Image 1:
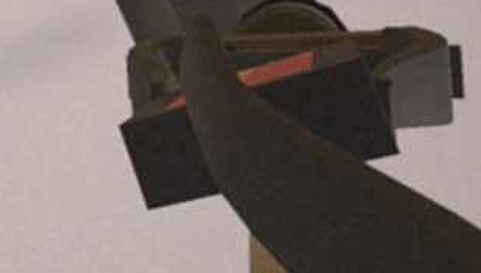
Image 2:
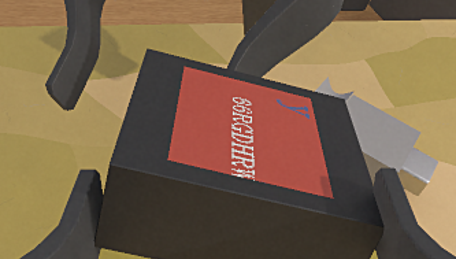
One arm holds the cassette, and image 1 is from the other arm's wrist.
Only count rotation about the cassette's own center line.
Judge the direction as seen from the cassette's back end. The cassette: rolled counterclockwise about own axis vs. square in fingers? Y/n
No
